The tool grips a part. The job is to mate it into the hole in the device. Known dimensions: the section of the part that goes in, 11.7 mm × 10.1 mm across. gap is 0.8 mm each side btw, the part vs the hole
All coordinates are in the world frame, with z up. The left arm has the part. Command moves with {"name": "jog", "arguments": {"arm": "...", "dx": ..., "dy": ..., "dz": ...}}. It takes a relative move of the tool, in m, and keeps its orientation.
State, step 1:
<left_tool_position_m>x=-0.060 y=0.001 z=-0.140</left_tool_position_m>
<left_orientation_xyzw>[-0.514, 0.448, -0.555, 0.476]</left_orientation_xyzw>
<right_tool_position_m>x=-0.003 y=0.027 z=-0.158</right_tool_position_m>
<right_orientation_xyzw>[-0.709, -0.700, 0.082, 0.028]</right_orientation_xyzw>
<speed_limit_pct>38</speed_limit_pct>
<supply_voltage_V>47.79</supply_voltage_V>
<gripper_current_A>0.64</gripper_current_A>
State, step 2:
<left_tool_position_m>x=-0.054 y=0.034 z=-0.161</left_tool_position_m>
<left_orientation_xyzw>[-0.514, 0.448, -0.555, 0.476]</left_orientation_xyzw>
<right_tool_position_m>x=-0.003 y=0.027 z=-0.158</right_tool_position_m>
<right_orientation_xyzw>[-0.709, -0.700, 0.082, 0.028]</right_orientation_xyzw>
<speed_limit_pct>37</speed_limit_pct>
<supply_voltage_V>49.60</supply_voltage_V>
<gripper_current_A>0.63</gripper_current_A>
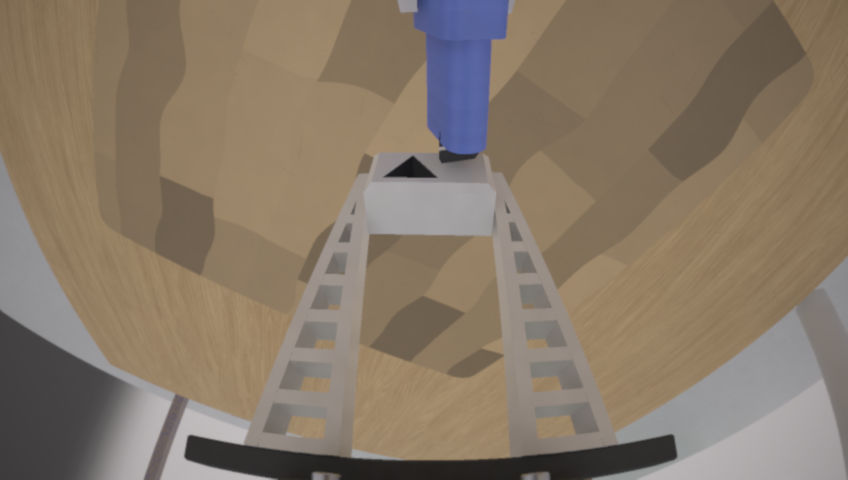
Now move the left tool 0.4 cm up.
{"name": "jog", "arguments": {"arm": "left", "dx": 0.000, "dy": 0.000, "dz": 0.004}}
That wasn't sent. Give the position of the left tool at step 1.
x=-0.060 y=0.001 z=-0.140
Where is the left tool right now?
x=-0.054 y=0.034 z=-0.161
